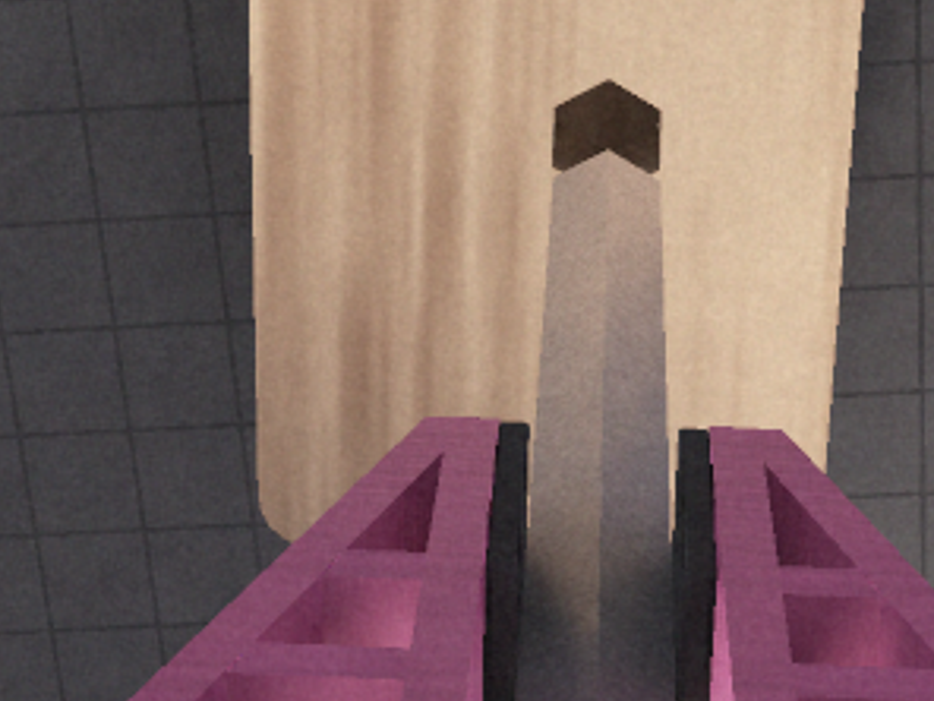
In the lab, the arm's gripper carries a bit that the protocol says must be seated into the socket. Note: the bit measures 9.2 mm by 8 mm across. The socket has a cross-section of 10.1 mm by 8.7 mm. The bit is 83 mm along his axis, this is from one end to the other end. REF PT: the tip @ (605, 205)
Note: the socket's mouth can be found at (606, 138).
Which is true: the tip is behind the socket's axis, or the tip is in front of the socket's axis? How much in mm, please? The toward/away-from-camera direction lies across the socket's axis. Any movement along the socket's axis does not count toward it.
0.2 mm in front

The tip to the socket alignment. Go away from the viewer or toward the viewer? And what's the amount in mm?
0.2 mm away

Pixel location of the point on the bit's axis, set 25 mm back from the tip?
(602, 338)

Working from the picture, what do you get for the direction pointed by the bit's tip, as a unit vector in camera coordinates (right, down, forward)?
[0.04, -0.42, 0.90]

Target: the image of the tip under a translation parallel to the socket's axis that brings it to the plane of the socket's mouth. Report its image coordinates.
(607, 136)
